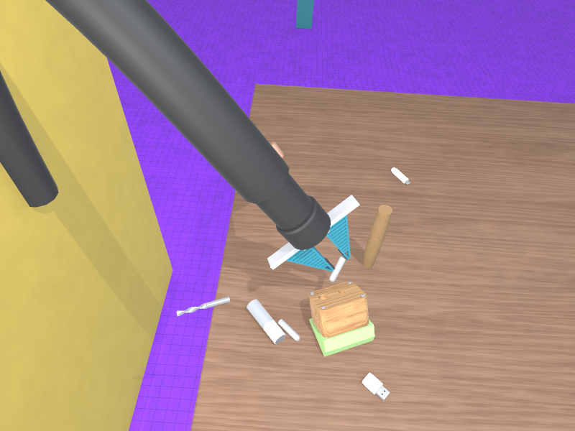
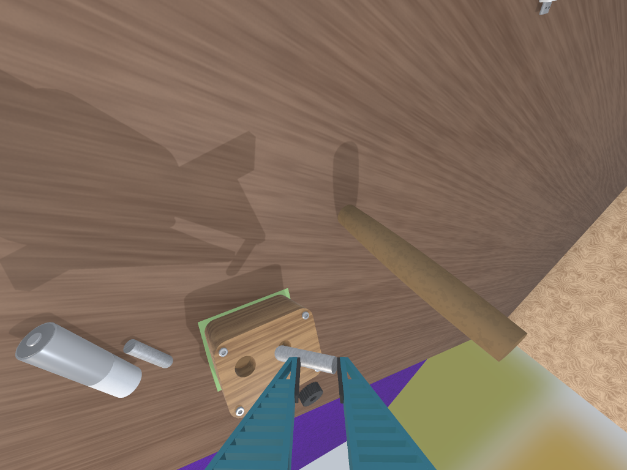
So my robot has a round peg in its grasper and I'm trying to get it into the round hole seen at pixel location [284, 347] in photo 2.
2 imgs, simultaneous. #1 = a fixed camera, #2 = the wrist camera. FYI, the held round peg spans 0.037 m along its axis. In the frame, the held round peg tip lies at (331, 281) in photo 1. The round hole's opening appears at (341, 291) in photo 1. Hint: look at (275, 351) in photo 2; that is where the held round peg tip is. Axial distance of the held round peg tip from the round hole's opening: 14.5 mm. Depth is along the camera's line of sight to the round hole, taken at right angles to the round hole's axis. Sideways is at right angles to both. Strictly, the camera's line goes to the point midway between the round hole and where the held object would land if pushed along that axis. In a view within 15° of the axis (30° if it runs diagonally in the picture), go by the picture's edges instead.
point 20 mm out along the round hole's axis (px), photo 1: (340, 278)
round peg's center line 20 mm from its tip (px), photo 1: (337, 268)
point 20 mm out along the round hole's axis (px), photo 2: (298, 360)
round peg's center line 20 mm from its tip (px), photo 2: (305, 358)
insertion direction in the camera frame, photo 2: [-0.47, -0.03, 0.88]
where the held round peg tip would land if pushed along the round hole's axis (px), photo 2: (267, 342)
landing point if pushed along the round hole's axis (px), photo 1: (332, 290)

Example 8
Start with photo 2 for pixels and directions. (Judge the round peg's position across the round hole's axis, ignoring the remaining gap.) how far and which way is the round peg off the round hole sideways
5.4 mm left

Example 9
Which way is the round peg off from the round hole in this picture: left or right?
left

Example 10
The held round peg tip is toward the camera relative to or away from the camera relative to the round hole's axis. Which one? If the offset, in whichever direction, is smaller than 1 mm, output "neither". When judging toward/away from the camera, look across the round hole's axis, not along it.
toward

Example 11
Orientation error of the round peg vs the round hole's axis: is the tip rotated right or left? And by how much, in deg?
26° left

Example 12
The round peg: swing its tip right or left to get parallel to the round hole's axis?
right

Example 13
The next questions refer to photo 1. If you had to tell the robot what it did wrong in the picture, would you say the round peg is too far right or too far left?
I'd say it's too far left.
